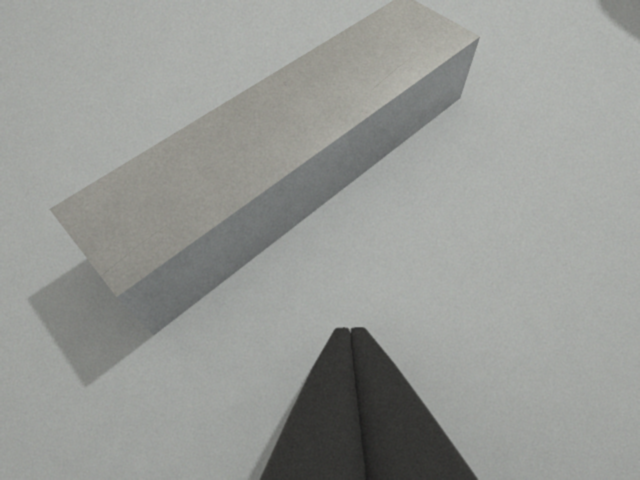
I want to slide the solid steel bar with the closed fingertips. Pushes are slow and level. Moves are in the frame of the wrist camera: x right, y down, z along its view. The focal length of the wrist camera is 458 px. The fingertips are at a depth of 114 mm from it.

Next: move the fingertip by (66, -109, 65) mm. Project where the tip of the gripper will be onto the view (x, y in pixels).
(507, 23)

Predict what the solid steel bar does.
It slides along with almost no turn.

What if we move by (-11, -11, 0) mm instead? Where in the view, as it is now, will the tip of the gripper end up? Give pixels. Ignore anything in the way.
(304, 295)
